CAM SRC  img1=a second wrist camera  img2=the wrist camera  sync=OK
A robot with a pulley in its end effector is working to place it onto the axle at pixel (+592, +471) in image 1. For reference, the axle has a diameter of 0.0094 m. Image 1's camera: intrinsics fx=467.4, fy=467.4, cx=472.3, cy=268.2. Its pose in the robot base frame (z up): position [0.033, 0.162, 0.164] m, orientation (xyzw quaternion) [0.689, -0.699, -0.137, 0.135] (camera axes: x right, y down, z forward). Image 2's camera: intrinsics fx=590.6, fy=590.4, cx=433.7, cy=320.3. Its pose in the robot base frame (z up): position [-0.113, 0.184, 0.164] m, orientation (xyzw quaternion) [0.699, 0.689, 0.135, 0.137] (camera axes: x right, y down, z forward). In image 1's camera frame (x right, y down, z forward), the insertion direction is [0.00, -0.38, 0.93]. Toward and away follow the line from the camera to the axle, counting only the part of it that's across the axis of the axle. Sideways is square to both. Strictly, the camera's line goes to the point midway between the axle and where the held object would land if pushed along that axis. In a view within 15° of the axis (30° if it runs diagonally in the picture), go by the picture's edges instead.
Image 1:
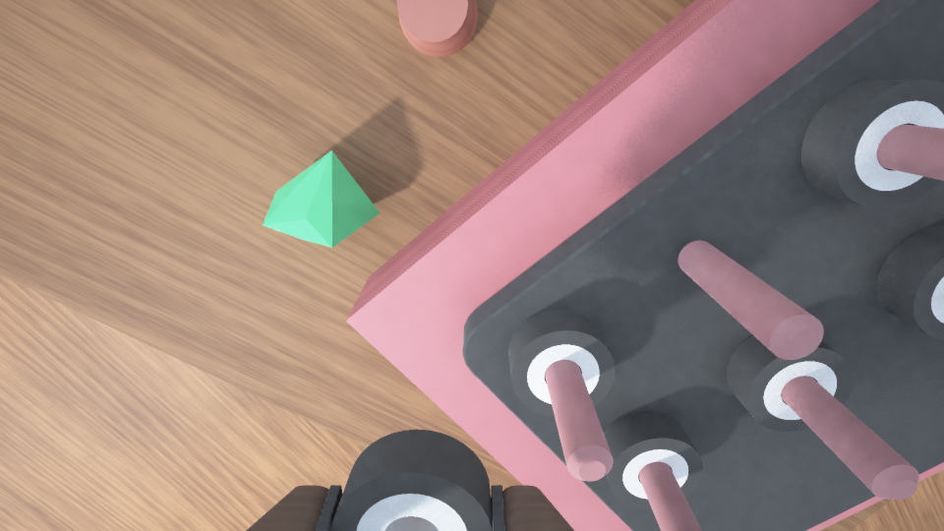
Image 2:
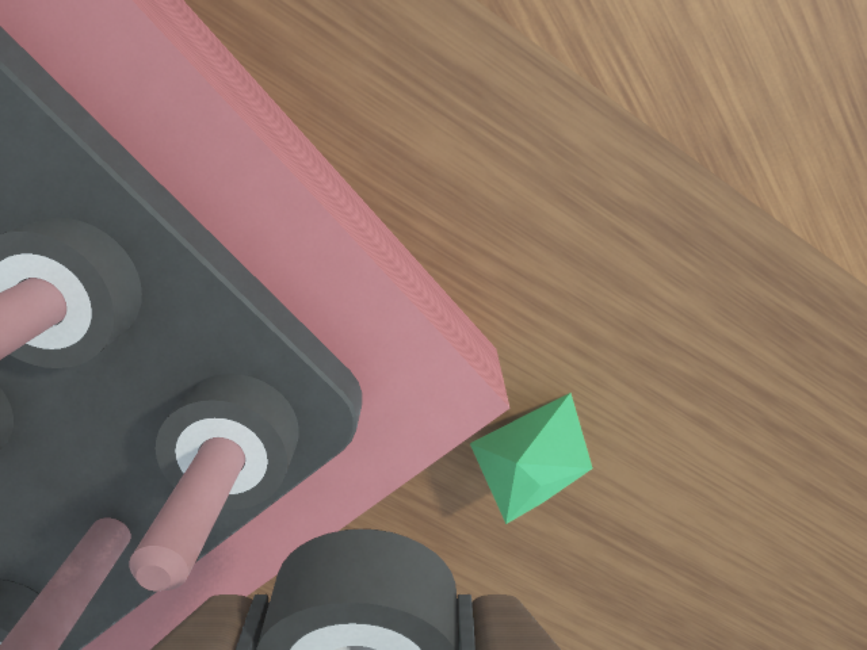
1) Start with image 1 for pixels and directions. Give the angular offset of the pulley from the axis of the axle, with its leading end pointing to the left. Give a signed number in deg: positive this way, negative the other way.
1
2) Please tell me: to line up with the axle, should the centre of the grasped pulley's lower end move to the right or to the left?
right
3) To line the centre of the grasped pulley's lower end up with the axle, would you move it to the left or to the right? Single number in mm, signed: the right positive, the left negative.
34.1
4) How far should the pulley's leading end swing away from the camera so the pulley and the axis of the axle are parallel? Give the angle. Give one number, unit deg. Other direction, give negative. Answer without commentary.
-6
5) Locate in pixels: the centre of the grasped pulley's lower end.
(419, 487)
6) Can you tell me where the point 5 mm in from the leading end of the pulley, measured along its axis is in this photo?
(416, 507)
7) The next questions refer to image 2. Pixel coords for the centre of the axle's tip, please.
(153, 578)
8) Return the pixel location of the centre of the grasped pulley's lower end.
(367, 588)
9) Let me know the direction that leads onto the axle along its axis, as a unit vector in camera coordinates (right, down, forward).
[0.00, -0.38, 0.93]
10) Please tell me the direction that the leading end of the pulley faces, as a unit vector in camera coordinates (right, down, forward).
[0.00, -0.48, 0.88]
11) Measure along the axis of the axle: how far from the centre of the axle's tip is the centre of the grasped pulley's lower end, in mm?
3.1 mm
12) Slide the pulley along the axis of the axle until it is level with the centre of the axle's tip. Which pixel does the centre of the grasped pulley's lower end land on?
(369, 572)
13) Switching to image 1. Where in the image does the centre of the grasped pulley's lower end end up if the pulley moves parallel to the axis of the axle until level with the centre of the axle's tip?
(421, 475)
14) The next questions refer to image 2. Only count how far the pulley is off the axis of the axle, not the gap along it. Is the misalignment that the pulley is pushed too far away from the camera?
No
